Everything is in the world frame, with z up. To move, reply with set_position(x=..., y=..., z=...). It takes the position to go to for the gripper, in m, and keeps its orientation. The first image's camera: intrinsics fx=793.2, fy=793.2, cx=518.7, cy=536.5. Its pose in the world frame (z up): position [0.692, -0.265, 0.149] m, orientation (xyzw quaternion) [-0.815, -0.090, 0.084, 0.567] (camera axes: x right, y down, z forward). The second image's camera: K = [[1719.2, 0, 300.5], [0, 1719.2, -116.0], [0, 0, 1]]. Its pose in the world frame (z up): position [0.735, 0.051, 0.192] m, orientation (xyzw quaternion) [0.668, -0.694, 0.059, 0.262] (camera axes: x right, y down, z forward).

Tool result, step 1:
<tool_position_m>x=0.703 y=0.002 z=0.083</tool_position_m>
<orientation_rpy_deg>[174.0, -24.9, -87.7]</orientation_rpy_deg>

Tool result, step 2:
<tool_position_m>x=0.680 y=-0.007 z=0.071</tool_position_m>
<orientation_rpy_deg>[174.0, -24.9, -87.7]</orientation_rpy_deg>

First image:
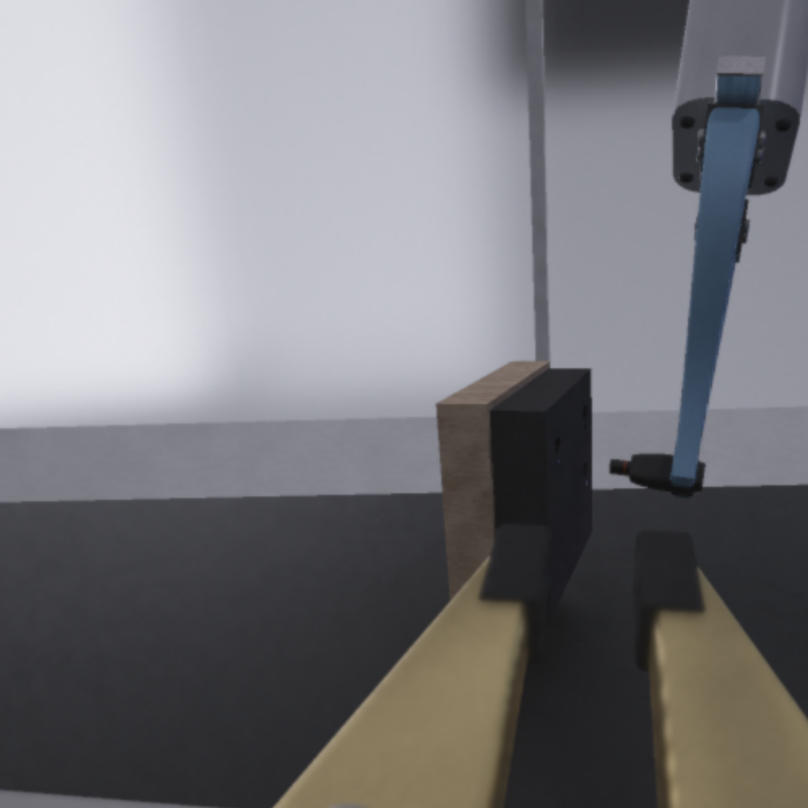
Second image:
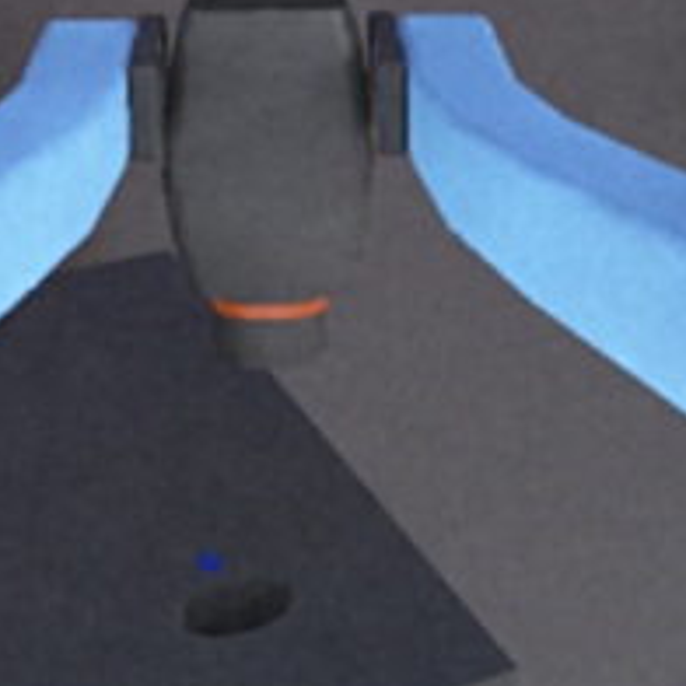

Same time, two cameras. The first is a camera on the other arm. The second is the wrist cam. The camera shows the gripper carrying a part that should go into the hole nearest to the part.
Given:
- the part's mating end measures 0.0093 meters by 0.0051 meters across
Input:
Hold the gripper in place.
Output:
set_position(x=0.680, y=-0.007, z=0.071)

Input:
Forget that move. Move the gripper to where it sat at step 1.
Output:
set_position(x=0.703, y=0.002, z=0.083)

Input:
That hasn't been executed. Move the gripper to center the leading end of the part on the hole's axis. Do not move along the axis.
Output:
set_position(x=0.680, y=-0.002, z=0.076)
